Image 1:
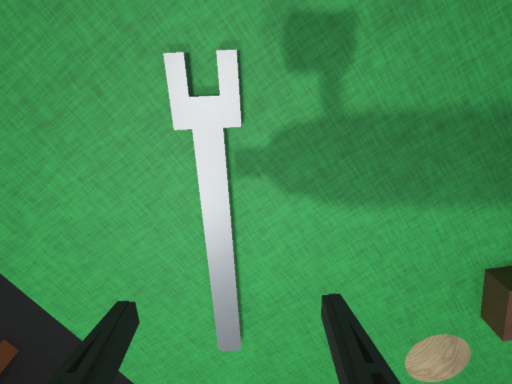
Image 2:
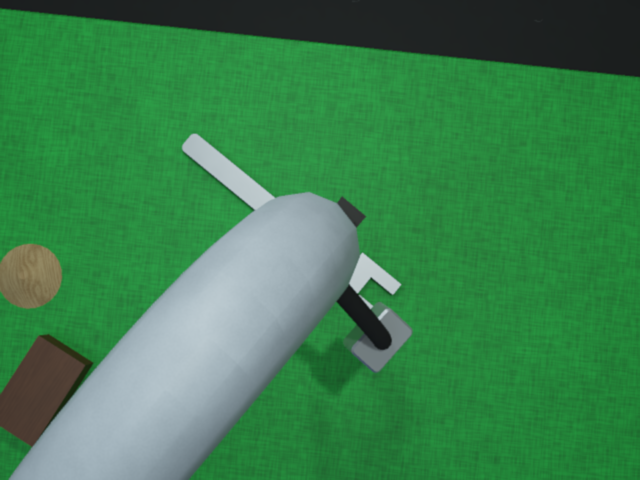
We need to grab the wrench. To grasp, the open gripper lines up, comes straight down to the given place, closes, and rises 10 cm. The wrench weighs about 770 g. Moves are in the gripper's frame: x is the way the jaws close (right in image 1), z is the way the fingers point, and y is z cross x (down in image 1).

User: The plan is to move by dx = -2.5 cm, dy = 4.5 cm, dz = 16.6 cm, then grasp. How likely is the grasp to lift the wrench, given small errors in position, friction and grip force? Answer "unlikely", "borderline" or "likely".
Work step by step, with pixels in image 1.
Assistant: Open fingertips: (182, 215) and (250, 213)
Their height above the table: 1.1 cm
Way in: clear.
The fingers overlap it by 0.3 cm from their tips.
Width at the pads: 2.2 cm
Once gripped, the pads press on it head-on.
Weight: about 770 g
Center of mass: (217, 211), 0.1 cm horizontally from the middle of where it's gripped
The pads can hold that.
Answer: likely

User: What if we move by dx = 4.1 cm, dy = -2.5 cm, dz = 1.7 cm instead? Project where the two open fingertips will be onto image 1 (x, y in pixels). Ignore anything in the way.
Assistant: (264, 211) and (436, 205)

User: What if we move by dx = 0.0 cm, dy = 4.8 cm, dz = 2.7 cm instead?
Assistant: (176, 354) and (304, 350)

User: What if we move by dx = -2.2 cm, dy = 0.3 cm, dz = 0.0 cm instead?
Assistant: (71, 321) and (251, 315)

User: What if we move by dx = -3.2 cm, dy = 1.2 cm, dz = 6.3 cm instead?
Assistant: (119, 244) and (231, 240)
